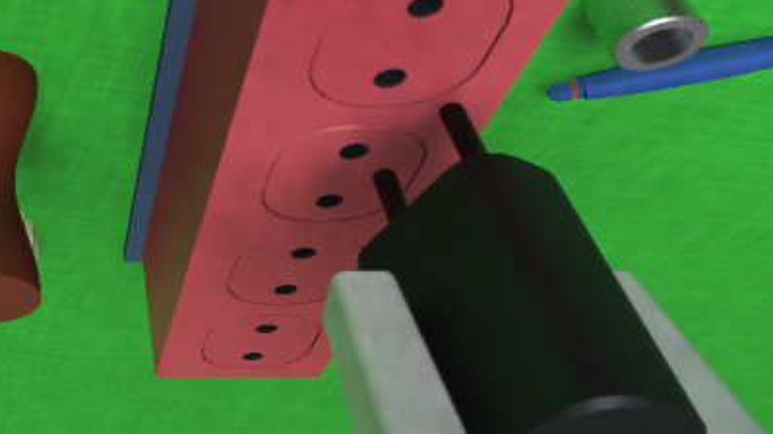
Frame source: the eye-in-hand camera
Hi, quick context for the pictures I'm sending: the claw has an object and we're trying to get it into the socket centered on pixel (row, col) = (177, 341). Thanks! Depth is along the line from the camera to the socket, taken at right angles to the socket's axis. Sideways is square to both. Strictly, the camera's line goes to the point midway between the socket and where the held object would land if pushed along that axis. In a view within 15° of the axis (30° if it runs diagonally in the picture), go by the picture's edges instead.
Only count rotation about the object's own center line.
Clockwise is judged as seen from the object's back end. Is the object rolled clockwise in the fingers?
yes

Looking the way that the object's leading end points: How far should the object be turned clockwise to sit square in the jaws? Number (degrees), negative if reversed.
-25

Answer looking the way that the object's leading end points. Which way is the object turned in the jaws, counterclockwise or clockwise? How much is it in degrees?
25° clockwise

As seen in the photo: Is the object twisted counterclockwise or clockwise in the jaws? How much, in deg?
25° clockwise
